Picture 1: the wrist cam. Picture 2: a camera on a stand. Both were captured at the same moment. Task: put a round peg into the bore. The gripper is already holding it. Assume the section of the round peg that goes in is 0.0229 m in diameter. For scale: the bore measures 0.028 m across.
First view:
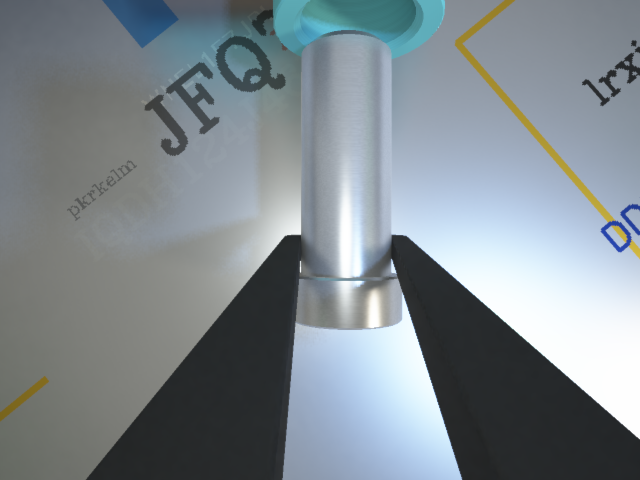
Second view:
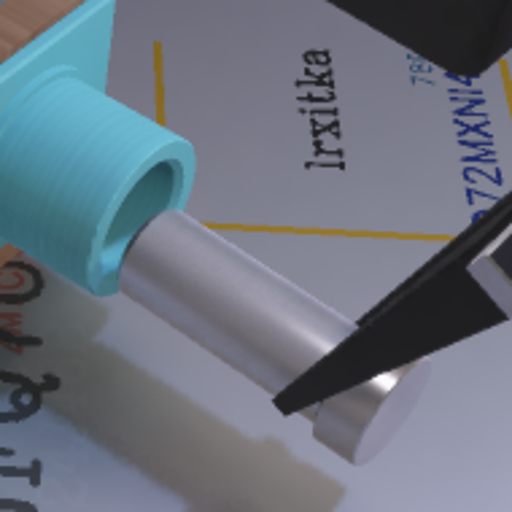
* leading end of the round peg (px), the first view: [346, 49]
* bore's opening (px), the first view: [357, 27]
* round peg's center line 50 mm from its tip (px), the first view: [345, 244]
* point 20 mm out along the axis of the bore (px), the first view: [360, 107]
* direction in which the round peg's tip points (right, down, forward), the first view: [0.00, -1.00, 0.01]
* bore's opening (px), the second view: [142, 219]
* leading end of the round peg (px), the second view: [143, 247]
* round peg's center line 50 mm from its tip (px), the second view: [321, 365]
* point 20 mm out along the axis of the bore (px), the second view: [214, 261]
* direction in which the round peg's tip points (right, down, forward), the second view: [-0.74, -0.53, 0.40]
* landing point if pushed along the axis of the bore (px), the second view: [133, 241]
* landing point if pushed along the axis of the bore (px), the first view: [345, 38]
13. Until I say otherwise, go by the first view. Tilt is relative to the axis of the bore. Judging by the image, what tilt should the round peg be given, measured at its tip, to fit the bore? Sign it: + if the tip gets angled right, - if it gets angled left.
-2°
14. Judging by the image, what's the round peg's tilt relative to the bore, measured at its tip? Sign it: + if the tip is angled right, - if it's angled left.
2°
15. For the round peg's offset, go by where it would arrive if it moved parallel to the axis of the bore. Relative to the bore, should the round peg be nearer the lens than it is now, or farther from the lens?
Nearer
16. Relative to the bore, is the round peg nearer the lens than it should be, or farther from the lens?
Farther
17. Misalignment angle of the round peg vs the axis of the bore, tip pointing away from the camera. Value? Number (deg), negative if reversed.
-2
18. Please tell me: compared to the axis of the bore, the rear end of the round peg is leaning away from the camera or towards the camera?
away
